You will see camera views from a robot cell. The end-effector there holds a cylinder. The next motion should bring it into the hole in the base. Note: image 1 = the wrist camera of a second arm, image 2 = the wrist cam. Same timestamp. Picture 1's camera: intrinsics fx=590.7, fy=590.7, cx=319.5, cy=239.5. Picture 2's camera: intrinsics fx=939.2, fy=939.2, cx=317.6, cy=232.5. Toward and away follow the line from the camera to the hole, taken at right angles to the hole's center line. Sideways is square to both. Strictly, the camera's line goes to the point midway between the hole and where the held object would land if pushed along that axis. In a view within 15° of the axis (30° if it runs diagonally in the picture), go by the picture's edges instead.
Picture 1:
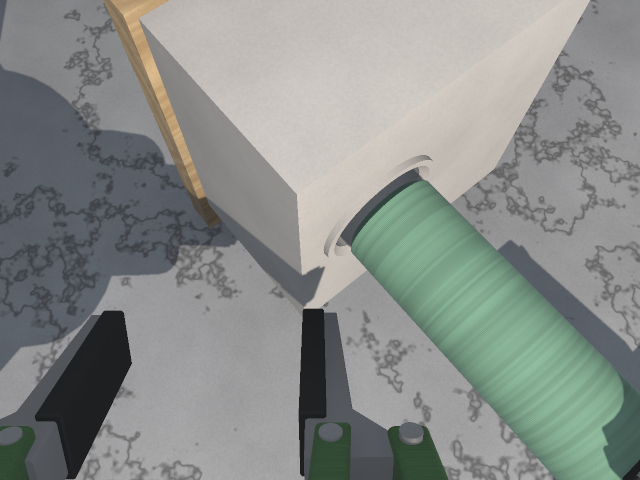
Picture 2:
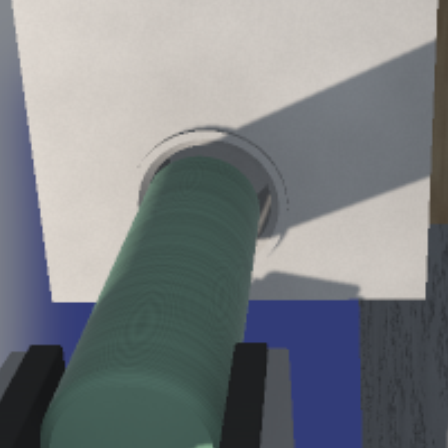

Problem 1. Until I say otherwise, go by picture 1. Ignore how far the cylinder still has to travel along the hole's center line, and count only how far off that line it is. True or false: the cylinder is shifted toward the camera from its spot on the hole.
True
